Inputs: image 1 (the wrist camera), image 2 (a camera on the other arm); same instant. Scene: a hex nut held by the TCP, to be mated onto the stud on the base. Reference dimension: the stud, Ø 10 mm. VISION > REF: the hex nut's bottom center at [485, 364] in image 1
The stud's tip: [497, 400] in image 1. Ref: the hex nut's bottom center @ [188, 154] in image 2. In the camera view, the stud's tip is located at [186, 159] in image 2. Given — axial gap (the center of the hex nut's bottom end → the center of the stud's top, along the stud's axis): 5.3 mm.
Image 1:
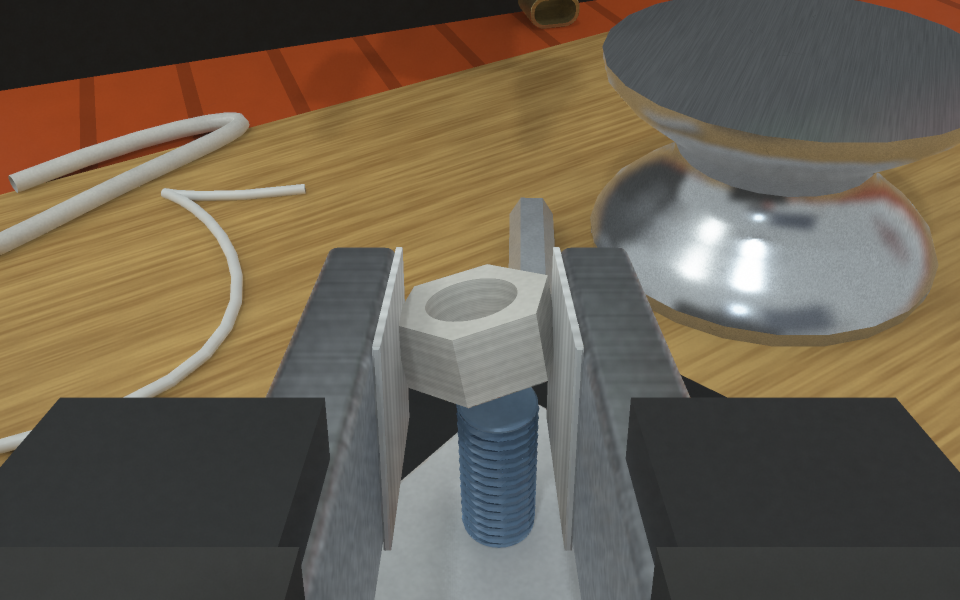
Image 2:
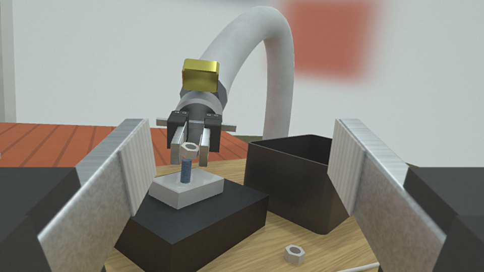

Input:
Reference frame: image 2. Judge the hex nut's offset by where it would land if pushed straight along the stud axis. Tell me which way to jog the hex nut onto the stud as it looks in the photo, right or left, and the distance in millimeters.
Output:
Left, 1.4 millimeters

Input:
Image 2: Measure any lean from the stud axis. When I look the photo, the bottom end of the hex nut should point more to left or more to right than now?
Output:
right

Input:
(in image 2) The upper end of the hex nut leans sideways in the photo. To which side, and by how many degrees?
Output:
Right, 8.4°

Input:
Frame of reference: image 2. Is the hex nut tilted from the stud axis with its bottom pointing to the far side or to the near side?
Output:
far side

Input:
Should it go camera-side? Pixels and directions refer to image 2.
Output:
No.
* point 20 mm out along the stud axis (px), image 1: [496, 262]
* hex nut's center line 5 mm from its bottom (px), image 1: [477, 326]
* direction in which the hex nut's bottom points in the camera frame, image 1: [0.18, 0.89, 0.42]
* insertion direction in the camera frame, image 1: [0.02, 0.79, 0.61]
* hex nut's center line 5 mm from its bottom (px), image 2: [190, 149]
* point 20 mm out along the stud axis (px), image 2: [188, 139]
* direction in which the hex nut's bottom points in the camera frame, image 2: [-0.29, 0.88, 0.36]
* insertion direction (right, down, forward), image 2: [-0.12, 0.98, 0.18]
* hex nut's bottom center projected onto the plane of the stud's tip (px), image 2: [188, 159]
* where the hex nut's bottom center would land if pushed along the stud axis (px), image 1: [485, 397]

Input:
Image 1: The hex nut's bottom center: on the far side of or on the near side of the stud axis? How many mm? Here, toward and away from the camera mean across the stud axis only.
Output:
0.6 mm to the far side

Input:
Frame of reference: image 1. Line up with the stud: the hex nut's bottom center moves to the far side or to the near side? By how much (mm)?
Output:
0.6 mm to the near side

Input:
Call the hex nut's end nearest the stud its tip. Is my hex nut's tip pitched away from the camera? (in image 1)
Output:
No.
